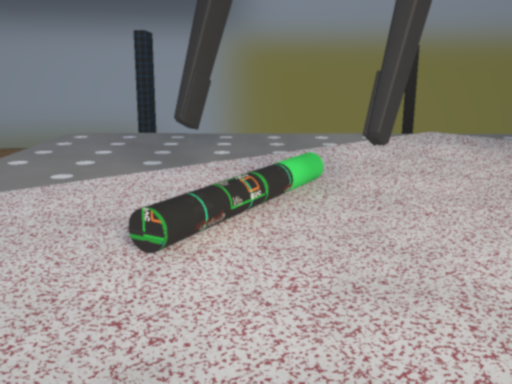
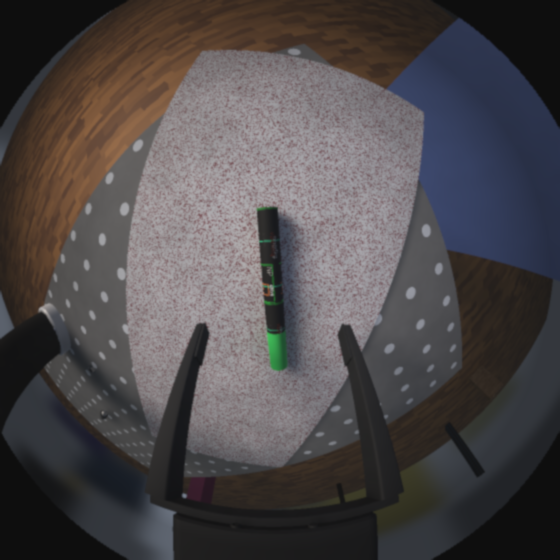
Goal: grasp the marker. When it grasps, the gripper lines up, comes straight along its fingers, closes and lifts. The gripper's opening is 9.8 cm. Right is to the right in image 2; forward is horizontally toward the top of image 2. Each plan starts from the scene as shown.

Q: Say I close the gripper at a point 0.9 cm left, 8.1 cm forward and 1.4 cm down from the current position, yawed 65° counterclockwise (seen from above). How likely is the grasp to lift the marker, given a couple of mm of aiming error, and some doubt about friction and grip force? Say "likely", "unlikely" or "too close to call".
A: unlikely

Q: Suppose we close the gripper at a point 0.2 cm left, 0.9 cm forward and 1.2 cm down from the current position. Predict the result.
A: The fingers miss it, and close on air.

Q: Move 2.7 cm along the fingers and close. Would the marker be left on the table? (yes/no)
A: no

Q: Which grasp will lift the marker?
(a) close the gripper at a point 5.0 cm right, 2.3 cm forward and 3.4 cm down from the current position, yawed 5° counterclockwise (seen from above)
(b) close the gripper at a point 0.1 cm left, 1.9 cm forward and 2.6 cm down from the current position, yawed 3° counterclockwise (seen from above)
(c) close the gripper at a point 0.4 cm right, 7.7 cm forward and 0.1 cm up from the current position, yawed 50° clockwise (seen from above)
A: (b)

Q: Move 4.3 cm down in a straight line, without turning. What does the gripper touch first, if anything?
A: The table

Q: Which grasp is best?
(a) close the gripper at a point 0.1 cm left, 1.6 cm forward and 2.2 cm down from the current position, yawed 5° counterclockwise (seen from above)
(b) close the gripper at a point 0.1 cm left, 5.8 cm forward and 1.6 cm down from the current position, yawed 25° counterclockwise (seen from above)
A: (a)

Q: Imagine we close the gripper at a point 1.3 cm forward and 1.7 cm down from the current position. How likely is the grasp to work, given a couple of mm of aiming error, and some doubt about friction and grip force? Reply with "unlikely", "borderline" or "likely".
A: unlikely

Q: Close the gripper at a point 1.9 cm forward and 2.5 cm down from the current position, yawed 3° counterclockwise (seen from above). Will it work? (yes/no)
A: yes

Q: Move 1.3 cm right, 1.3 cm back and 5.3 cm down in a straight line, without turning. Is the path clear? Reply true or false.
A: false

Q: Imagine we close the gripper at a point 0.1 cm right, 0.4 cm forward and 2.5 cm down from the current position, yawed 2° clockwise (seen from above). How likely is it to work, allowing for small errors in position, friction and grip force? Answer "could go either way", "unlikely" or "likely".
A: likely

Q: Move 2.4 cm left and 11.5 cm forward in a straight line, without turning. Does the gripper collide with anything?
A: No

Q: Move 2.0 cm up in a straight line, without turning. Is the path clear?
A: Yes

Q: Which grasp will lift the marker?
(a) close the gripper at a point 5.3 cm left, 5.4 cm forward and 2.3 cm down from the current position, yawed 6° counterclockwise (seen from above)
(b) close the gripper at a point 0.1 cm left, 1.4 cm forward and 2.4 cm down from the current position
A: (b)

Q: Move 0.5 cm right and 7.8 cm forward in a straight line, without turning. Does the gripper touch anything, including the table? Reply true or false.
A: false
